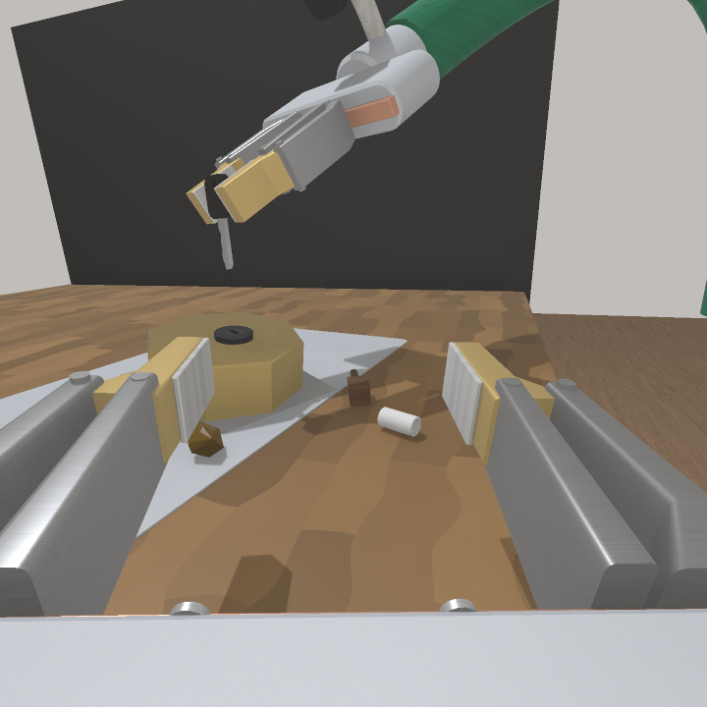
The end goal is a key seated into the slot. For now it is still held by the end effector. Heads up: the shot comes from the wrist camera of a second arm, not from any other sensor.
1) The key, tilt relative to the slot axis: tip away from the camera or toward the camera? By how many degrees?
7 degrees toward

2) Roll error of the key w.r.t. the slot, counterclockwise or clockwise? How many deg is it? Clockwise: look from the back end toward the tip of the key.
Unclear from this view: probably between 19 degrees clockwise and 19 degrees counterclockwise. A closer look or another angle would help.

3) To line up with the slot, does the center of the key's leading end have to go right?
yes

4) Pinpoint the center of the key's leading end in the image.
(229, 269)

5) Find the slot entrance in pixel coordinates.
(233, 332)

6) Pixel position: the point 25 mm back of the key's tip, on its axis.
(223, 227)

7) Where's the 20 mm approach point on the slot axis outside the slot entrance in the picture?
(232, 303)

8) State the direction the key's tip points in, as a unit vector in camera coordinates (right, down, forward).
[0.05, 0.95, 0.32]

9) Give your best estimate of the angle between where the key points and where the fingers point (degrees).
60

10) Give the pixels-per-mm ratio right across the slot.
1.6

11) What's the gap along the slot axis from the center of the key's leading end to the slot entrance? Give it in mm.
42 mm

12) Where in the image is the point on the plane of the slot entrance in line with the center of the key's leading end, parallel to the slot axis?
(231, 332)

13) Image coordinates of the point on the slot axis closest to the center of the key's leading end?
(231, 268)

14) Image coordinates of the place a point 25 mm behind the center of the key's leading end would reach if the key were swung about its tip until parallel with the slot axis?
(227, 227)

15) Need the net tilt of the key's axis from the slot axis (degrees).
9
